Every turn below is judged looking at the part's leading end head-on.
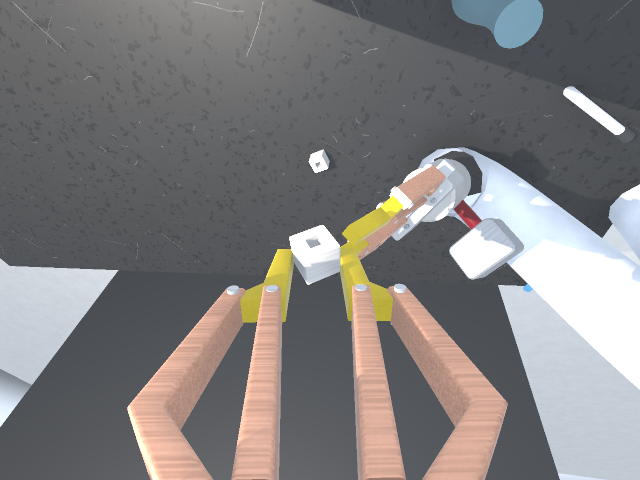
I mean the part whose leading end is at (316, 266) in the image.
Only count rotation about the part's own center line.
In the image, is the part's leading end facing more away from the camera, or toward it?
Away

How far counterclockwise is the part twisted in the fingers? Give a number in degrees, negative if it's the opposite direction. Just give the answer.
-25.1

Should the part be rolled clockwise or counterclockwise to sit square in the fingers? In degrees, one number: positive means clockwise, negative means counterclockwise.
-25.1
